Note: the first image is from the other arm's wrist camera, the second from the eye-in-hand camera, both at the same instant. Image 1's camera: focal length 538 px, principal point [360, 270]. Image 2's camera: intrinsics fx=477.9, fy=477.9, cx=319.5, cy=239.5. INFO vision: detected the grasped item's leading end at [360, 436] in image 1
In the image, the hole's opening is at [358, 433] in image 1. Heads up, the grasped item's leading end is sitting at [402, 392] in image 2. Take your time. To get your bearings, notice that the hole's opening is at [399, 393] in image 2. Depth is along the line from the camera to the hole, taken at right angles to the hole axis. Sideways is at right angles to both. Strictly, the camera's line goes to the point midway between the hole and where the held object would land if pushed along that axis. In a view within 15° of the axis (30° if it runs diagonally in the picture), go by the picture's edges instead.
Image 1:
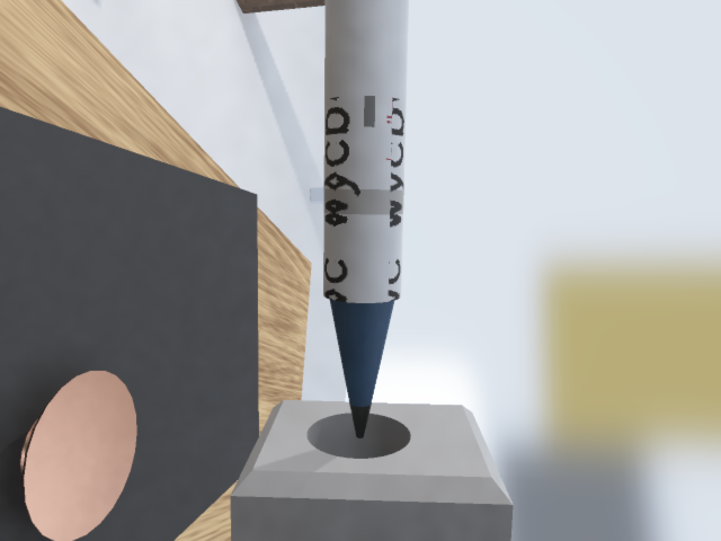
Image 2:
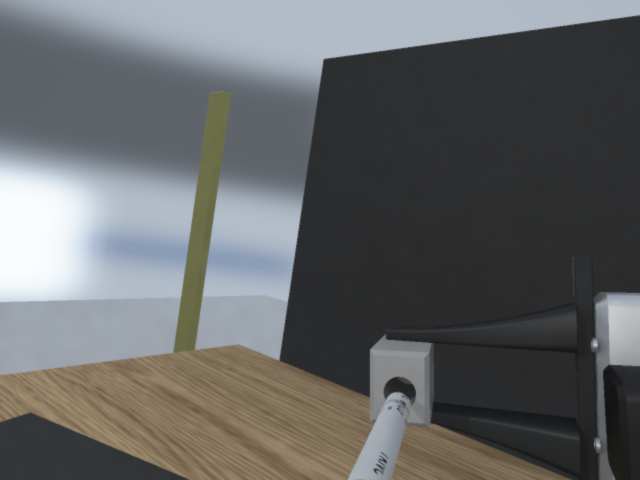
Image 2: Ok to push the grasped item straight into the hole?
Yes. It's lined up and straight, so guide it straight in.
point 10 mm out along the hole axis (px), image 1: [360, 346]
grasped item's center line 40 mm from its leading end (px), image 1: [366, 56]
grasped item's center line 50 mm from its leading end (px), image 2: [384, 441]
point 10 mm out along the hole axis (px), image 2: [396, 400]
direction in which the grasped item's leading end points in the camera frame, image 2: [0.26, 0.06, 0.96]
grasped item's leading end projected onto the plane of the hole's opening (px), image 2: [402, 392]
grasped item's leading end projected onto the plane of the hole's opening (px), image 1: [359, 437]
